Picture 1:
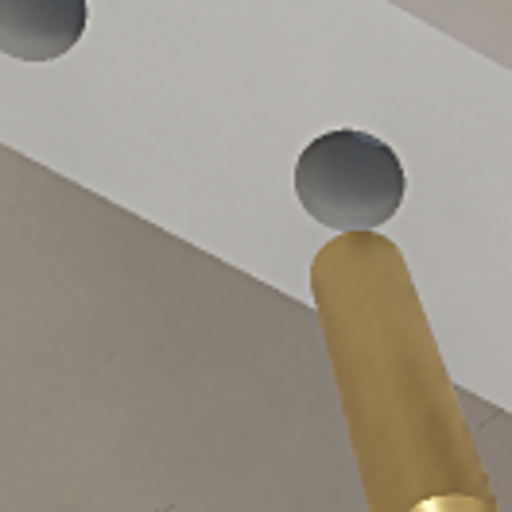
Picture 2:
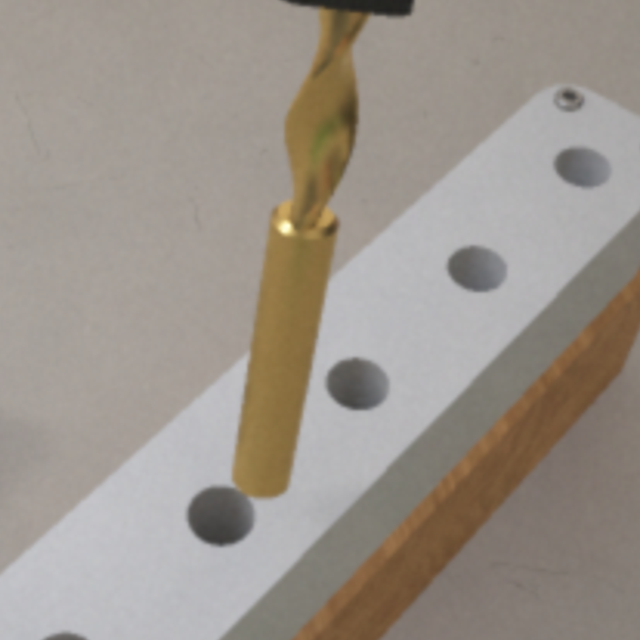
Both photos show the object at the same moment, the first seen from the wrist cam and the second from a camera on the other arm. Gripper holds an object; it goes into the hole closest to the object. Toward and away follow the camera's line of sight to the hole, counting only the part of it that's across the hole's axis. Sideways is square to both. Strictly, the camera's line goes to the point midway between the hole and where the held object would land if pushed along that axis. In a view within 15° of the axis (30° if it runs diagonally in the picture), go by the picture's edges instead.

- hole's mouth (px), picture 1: [349, 181]
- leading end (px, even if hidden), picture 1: [356, 270]
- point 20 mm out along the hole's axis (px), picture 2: [222, 441]
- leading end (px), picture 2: [259, 482]
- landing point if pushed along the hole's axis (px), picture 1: [370, 234]
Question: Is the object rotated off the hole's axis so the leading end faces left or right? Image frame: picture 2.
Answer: left
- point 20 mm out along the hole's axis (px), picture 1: [312, 266]
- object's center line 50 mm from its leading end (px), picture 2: [312, 175]
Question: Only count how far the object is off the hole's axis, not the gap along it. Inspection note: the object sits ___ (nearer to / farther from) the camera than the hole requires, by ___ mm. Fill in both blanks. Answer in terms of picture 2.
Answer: Farther from, 0.8 mm
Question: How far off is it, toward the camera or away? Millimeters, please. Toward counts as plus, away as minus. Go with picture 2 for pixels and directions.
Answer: -0.8 mm
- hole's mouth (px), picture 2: [221, 515]
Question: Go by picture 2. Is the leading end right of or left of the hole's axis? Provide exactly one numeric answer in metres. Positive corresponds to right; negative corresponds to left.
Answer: 0.0054
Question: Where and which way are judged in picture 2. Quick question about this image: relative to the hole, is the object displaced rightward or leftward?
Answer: It's displaced rightward.
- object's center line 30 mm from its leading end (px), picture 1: [412, 443]
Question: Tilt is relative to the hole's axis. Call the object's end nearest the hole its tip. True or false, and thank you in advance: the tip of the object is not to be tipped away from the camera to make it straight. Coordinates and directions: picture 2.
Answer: False
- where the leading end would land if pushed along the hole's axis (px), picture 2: [257, 512]
